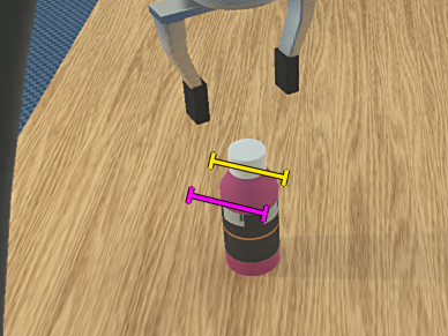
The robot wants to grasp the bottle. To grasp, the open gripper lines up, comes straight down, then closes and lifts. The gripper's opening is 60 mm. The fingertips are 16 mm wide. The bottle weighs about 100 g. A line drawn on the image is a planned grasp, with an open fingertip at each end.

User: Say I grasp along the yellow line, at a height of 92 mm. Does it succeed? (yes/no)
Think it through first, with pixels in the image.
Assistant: Open fingertips: (211, 160) and (285, 177)
Way in: clear.
The fingers overlap it by 18 mm from their tips.
Width at the pads: 27 mm
Once gripped, the pads press on it head-on.
Weight: about 100 g
Center of mass: (250, 213), 0 mm horizontally from the middle of where it's gripped
The pads can hold that.
Answer: yes
